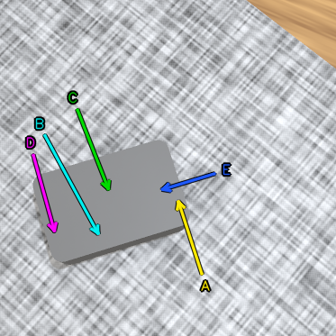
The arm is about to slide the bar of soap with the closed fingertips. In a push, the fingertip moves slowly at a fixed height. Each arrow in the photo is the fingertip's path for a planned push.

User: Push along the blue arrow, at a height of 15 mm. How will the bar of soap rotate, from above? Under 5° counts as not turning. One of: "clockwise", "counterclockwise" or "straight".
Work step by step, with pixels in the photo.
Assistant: The push goes from [214, 173] to [162, 189].
In the photo, it goes mostly left.
The center of mass is at [112, 203].
The push's line passes through the center of mass.
Pushing left, through the center of mass, slides it with almost no turn.
Answer: straight
